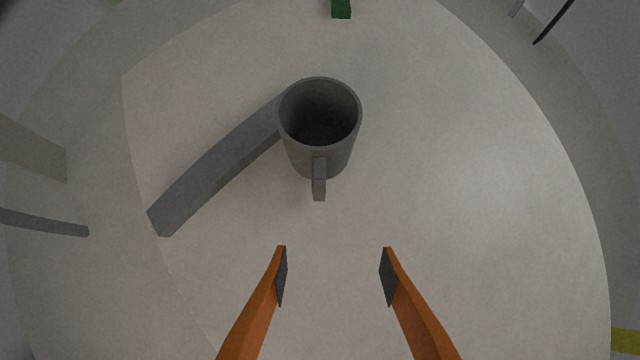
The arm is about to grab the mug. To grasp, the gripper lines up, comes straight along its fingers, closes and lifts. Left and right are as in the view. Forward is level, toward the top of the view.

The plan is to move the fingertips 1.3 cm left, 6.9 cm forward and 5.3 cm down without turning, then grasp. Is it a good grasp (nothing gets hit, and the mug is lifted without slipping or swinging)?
Yes

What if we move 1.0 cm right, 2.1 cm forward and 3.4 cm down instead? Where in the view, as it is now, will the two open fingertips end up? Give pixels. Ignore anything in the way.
[305, 231] and [381, 231]

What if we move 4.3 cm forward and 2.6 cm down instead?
[292, 203] and [371, 205]

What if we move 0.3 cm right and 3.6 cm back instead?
[291, 306] and [383, 306]

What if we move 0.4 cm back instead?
[287, 264] and [380, 265]
